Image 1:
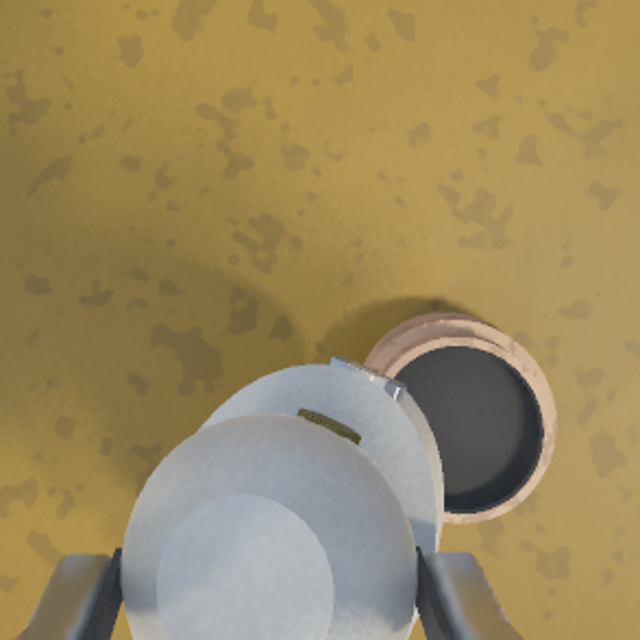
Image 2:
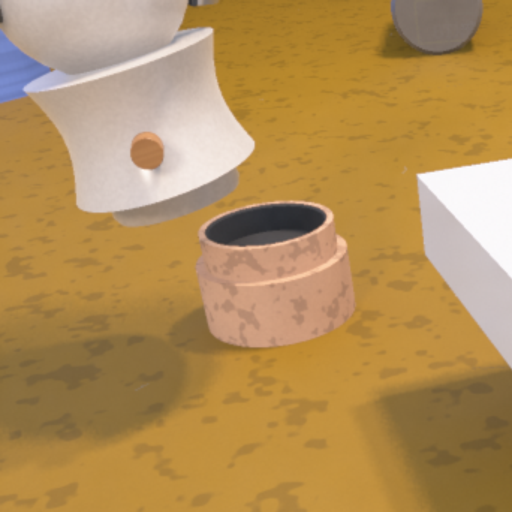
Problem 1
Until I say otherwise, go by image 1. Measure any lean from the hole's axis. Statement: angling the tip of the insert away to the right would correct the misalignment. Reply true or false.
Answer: false

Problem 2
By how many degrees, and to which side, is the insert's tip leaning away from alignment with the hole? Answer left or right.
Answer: 7 degrees, right

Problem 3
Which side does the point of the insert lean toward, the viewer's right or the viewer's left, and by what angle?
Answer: The viewer's right, 7°

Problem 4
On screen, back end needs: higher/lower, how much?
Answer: Lower, 7°

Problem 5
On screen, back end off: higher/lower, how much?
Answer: Higher, 7°

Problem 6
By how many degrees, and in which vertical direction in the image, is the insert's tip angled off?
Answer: 7° down

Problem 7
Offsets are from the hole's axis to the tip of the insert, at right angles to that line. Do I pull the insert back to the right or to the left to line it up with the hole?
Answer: right

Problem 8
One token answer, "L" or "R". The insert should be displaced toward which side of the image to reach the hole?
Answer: R

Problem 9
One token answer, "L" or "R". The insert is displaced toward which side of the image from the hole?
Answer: L

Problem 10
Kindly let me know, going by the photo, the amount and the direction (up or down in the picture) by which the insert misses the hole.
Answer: Down, 9.9 mm

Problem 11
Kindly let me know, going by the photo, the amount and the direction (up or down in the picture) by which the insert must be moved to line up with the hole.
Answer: Up, 9.9 mm

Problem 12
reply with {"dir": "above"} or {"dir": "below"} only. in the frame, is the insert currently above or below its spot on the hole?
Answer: {"dir": "below"}
